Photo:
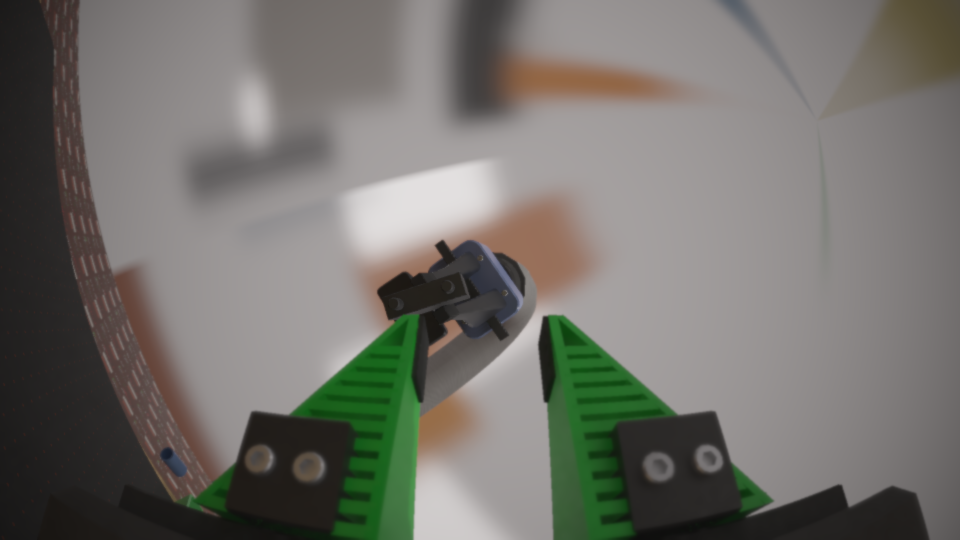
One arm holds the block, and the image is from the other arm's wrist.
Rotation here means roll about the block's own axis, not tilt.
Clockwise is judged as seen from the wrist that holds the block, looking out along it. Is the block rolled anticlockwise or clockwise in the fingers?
Anticlockwise
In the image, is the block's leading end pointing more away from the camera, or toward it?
Toward
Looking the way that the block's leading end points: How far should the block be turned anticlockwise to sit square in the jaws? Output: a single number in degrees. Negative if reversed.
-16
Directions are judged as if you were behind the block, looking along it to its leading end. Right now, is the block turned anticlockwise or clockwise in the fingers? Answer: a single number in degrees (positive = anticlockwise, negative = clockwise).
+16
